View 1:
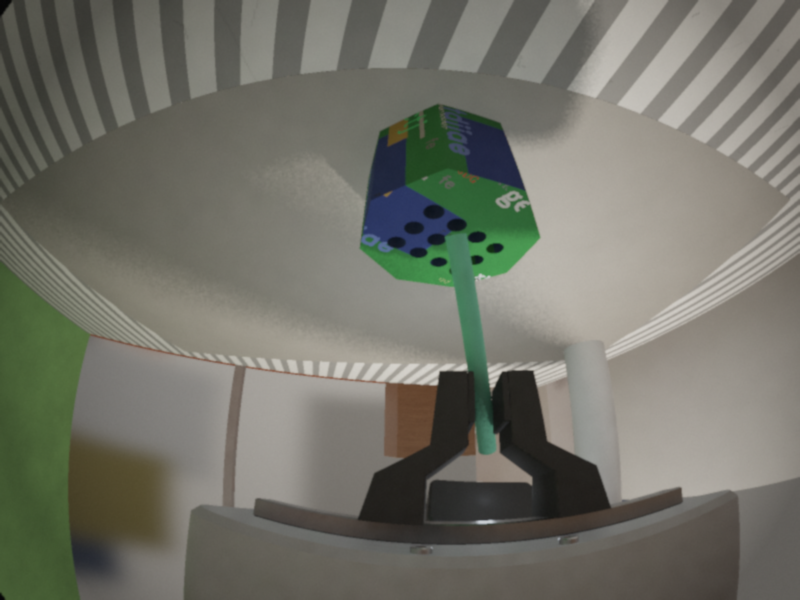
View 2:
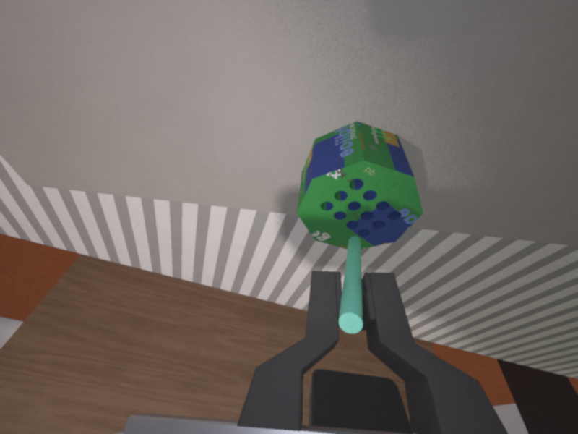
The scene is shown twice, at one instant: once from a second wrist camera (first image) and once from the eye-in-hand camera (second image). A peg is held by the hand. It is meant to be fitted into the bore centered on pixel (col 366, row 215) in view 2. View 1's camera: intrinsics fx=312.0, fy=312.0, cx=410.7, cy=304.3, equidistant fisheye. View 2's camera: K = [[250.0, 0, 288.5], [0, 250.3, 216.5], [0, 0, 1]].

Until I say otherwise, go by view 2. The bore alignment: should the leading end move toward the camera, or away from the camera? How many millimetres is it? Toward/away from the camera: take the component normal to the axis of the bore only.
Toward, 11.0 mm
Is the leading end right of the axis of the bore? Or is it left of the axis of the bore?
Left
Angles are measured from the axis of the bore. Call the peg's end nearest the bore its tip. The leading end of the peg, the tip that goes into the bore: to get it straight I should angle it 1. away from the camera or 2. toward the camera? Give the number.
2
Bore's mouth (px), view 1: [436, 239]
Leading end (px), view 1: [455, 235]
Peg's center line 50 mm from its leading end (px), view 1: [480, 391]
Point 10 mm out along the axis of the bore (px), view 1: [437, 263]
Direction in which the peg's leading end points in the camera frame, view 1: [-0.18, -0.98, -0.09]
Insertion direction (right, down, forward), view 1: [0.00, -0.90, 0.44]
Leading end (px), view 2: [354, 241]
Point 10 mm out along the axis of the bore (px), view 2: [368, 229]
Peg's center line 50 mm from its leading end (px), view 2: [352, 284]
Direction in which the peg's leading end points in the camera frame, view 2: [0.26, -0.22, 0.94]
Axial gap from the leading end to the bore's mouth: 8.4 mm
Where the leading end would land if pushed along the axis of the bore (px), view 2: [353, 230]
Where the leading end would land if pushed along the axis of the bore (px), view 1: [453, 215]
